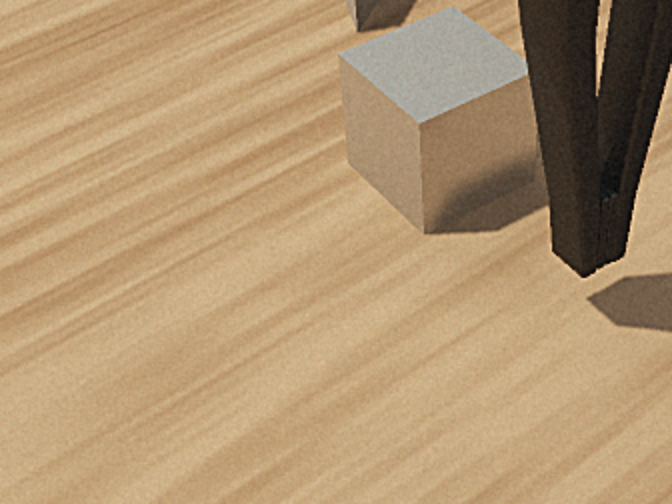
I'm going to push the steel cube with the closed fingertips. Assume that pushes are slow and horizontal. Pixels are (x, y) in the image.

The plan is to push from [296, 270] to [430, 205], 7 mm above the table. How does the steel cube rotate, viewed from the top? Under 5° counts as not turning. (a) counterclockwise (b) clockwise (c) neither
a
